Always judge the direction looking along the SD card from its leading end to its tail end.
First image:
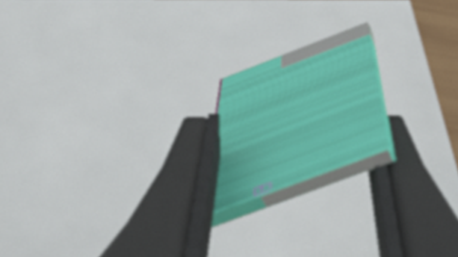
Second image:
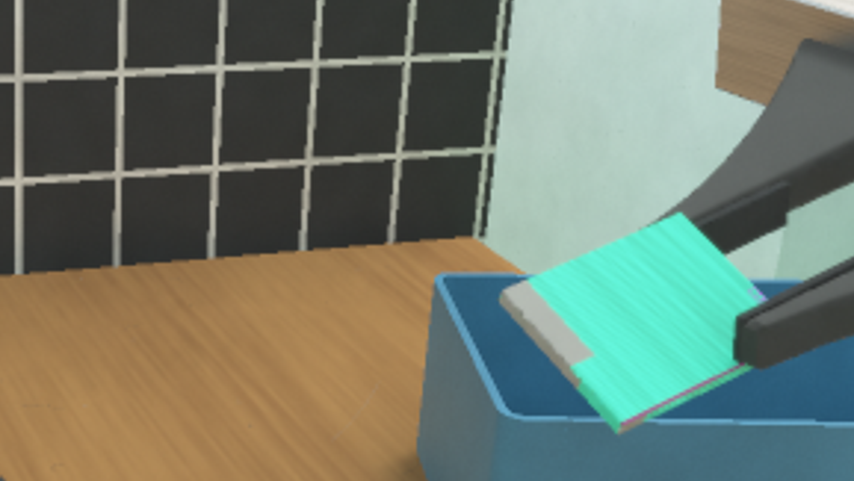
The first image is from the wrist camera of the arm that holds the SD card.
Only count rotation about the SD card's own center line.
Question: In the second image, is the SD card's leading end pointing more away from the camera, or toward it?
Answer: toward
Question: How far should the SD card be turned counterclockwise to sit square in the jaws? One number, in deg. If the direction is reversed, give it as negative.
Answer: 23
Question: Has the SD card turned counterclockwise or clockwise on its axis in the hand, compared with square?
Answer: clockwise
